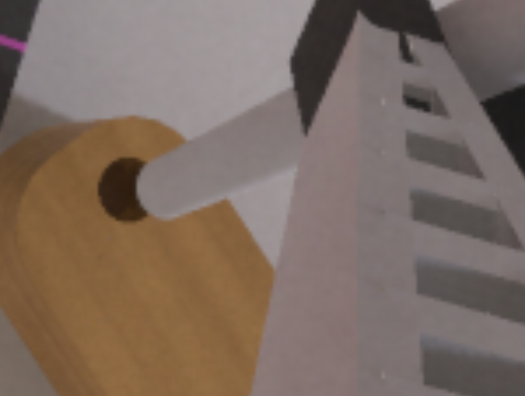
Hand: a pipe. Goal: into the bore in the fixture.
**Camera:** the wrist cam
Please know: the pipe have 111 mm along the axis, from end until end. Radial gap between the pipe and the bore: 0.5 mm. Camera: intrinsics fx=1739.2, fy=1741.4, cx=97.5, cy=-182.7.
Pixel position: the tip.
(165, 188)

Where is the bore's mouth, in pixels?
(128, 189)

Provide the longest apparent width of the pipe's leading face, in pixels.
62 px

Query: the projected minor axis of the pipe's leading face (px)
58 px

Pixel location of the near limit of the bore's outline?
(98, 189)

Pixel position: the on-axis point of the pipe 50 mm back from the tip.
(291, 131)

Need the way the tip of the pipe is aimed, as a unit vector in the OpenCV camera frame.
[-0.21, 0.31, 0.93]

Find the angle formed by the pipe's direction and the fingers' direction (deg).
41°

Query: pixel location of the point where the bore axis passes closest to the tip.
(161, 190)

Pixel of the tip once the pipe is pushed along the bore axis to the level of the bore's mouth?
(132, 187)

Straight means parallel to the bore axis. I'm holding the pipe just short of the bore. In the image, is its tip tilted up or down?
Down

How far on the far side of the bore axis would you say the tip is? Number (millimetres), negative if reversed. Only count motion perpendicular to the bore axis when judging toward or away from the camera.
1

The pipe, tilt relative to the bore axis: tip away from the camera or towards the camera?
away

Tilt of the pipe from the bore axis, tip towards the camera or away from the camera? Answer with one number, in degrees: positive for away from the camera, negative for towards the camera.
5
